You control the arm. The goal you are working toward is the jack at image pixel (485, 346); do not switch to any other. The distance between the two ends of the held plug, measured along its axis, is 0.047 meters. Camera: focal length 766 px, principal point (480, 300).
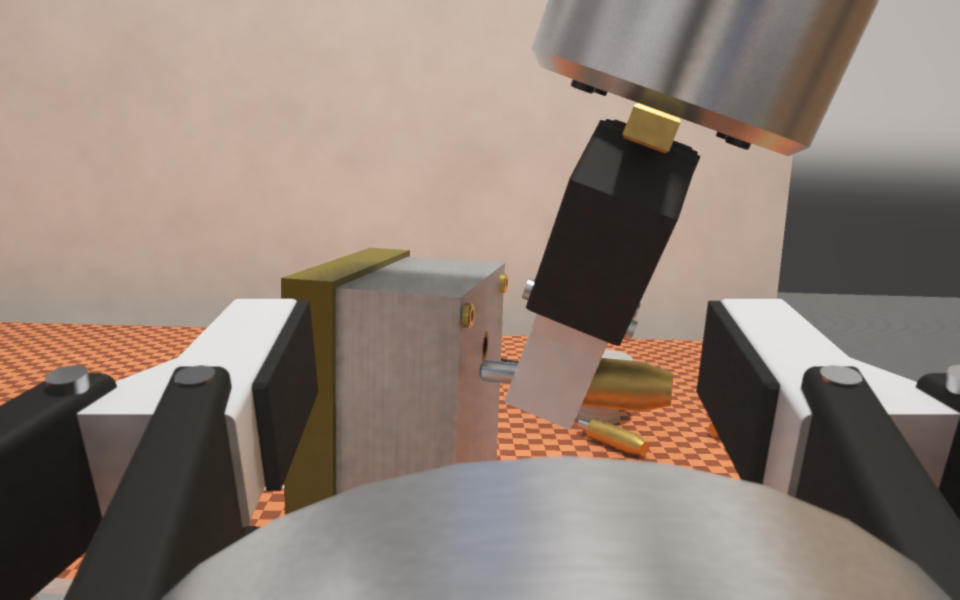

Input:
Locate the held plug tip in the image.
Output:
(481, 370)
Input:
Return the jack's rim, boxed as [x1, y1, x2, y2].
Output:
[482, 336, 487, 356]
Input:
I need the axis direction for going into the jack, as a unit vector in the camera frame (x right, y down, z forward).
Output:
[-0.98, -0.07, 0.20]
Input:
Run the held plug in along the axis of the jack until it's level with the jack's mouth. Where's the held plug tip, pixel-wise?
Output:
(467, 369)
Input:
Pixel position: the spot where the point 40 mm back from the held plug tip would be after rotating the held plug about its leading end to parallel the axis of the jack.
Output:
(641, 385)
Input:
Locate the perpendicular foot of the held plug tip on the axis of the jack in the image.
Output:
(498, 347)
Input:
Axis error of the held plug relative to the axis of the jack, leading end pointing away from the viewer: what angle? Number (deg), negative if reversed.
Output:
4.8
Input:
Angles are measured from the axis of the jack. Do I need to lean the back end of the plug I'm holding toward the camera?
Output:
No.
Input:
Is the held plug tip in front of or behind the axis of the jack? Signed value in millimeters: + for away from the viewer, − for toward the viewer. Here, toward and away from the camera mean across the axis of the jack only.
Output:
-22
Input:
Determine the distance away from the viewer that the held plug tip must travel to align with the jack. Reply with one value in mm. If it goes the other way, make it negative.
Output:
22
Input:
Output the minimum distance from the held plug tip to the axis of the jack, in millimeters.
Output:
23 mm
